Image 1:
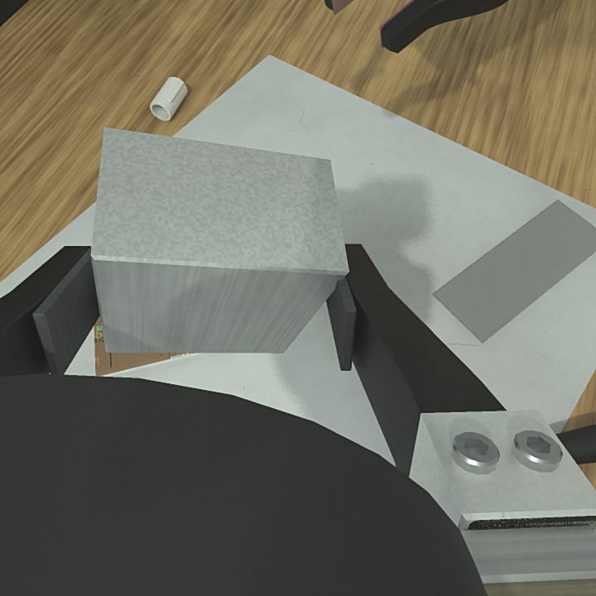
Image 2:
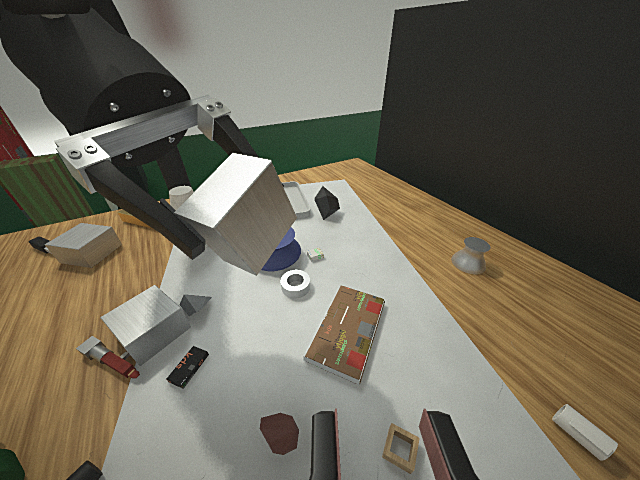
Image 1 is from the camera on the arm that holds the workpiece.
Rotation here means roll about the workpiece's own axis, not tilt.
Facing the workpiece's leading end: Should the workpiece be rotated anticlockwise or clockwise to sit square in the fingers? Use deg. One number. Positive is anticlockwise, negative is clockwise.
-15
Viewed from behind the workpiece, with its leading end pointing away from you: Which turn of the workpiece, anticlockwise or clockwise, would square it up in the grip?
anticlockwise
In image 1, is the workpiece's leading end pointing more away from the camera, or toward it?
away
